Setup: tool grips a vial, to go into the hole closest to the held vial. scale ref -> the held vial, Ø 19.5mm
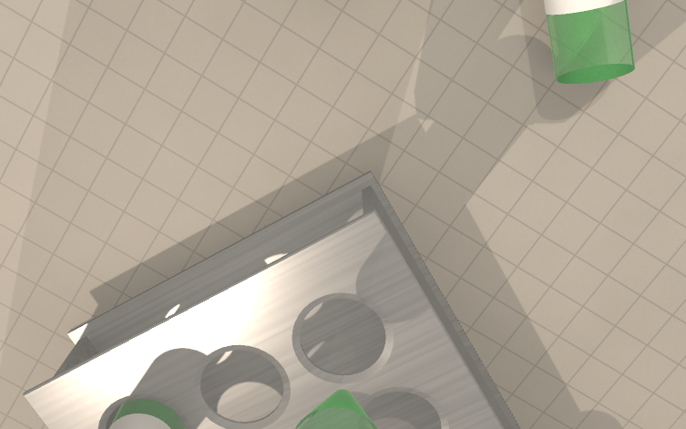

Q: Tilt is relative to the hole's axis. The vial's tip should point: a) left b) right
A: a

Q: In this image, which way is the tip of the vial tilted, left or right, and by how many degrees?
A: Right, 3 degrees

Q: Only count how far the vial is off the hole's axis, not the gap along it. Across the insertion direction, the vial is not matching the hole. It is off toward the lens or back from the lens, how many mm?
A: Back from the lens, 3.0 mm.

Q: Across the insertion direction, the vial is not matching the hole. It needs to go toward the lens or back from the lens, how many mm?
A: Toward the lens, 3.0 mm.

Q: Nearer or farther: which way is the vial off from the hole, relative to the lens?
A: Farther
